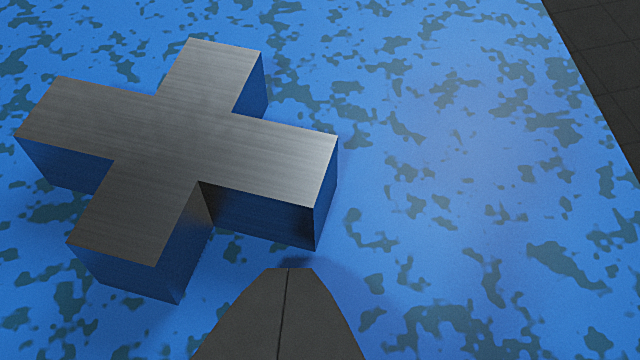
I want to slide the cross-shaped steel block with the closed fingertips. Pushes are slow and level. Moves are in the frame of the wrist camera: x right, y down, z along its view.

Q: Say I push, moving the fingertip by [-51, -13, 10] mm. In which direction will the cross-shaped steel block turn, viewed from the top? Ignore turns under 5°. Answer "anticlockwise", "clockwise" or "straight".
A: clockwise

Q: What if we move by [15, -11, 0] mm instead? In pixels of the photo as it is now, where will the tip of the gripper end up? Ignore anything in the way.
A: [346, 234]

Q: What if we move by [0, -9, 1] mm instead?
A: [289, 241]

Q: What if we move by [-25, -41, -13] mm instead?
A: [183, 117]

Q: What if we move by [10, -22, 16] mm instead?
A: [325, 192]
